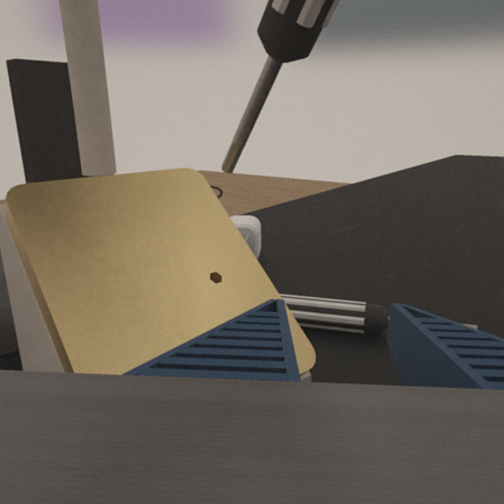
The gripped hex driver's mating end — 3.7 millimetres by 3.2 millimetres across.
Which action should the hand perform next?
Swing the gripped hex driver's rear end 2° to the far side, pivoting on its tip. Move the gripped hex driver 12.3 mm right and 10.7 mm to the near side. Then guide it straight in.
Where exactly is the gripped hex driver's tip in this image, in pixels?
(226, 169)
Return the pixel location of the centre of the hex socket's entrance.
(215, 277)
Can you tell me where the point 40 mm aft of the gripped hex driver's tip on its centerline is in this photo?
(287, 33)
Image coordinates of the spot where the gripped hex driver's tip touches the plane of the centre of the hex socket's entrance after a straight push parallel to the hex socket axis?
(193, 236)
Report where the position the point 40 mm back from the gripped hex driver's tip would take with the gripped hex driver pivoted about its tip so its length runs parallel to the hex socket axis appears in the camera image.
(293, 34)
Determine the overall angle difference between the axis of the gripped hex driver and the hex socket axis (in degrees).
3°
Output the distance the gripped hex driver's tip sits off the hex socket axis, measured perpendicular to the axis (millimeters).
16.3 mm
